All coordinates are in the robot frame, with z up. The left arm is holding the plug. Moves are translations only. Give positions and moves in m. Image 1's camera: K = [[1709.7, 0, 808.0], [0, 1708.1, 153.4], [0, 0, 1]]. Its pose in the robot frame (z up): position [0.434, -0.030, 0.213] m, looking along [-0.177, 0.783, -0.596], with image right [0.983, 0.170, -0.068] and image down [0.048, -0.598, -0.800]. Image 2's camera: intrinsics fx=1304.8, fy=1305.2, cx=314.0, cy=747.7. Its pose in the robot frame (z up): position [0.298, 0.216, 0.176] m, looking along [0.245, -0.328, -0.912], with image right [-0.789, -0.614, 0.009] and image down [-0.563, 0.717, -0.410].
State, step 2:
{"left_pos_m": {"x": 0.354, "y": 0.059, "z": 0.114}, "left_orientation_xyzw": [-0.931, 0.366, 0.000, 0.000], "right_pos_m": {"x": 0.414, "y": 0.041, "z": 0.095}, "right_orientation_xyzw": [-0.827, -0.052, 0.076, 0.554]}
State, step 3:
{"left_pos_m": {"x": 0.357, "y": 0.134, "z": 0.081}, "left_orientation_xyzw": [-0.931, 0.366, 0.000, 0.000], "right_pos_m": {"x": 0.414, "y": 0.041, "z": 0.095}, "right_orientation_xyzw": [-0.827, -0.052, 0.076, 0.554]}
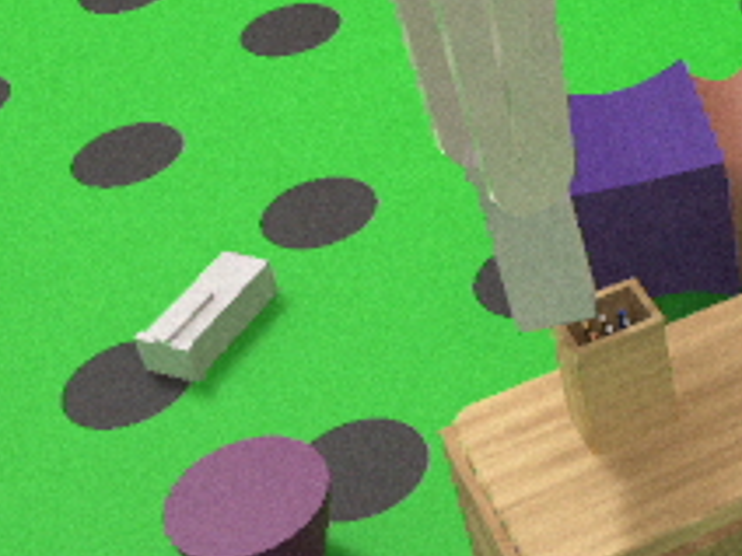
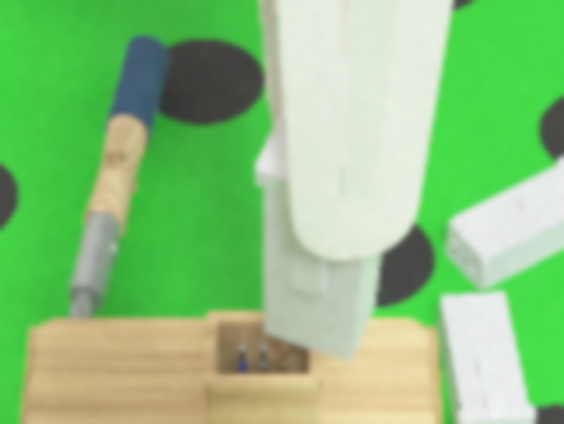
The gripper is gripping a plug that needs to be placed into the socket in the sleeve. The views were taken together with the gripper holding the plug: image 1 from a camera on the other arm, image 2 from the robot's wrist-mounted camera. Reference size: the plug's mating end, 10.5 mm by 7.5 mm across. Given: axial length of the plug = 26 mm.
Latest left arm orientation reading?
[-0.931, 0.366, 0.000, 0.000]

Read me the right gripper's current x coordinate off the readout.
0.414

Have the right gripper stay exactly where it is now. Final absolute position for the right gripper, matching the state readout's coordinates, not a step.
{"x": 0.414, "y": 0.041, "z": 0.095}

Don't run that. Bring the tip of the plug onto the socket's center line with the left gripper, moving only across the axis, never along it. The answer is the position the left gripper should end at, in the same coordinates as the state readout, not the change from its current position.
{"x": 0.362, "y": 0.138, "z": 0.081}
